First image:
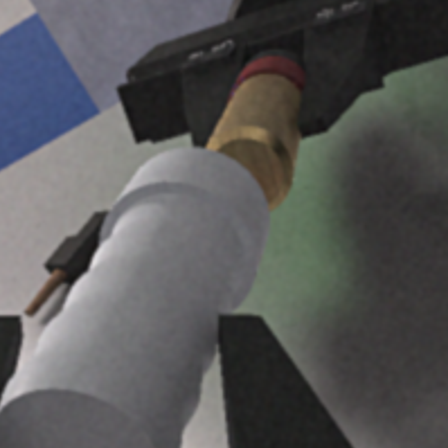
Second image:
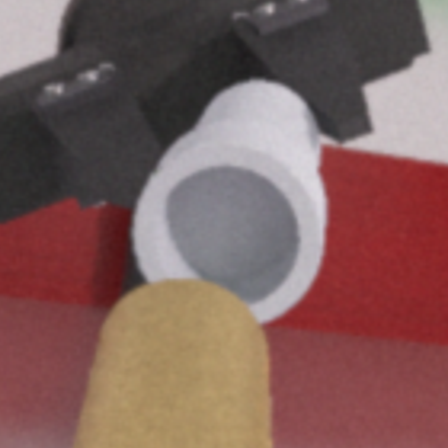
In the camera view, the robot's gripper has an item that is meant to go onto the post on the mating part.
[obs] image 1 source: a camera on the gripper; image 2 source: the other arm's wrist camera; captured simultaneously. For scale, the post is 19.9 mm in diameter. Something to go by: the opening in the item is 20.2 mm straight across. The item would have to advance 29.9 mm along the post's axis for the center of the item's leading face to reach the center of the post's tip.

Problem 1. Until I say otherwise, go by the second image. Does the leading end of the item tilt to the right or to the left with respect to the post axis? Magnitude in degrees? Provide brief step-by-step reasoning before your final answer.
Leading end at (227, 238)
50 mm back along its center line: (254, 158)
If it were straight, that would be at (230, 139)
The difference has a component of 24.7 px to the right
At about 5.74 px/mm, that's 24.7 / 5.74 = 4.3 mm
Its tail end leans asin(4.3 / 50) = 5° that way, so its leading end points to the left
So: 5 degrees left
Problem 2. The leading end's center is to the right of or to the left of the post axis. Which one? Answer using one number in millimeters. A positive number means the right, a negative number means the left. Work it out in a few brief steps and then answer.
Leading end at (227, 238), post at (183, 350)
Gap along the axis ≈ 29.9 mm
Pushed straight on, it lands at (224, 326)
Its miss has a component of 38.4 px to the right
Scale that way ≈ 8.5 px/mm
Offset = 38.4 / 8.5 = 4.5 mm
So: 4.5
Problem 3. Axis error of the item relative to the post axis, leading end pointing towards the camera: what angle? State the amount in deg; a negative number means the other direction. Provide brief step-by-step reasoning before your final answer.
Leading end at (227, 238)
50 mm back along its center line: (254, 158)
If it were straight, that would be at (230, 139)
The difference has a component of 16.8 px further from the camera
At about 5.72 px/mm, that's 16.8 / 5.72 = 2.9 mm
Its tail end leans asin(2.9 / 50) = 3° that way, so its leading end points nearer to the camera
So: 3
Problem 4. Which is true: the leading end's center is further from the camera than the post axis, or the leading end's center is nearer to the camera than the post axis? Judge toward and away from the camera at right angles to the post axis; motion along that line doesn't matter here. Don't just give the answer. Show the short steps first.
The second image: leading end at (227, 238), post at (183, 350)
The first image: leading end at (196, 217), post at (245, 175)
Let g be the gap along the axis, d the offset away from the second image's camera, and s the offset to the right in the second image
s ≈ 4.5 mm
In the second image it looks 16.0 mm out along the axis: 0.43 g - 0.9 d + 0.03 s = 16.0
In the first image it looks 9.6 mm out along the axis: 0.32 g + 0.73 d + 0.6 s = 9.6
Solving: g = 29.6 mm, d = -3.5 mm
So: Nearer
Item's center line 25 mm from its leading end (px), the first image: (162, 286)
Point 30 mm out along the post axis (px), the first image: (227, 227)
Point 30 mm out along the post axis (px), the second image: (193, 259)
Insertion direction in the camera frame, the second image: [0.01, 0.52, -0.86]
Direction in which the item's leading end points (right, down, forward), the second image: [-0.07, 0.46, -0.89]
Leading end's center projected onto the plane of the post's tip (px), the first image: (218, 167)
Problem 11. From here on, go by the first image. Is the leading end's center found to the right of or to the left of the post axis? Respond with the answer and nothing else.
Left
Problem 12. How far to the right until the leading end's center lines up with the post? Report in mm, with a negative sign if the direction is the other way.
5.7
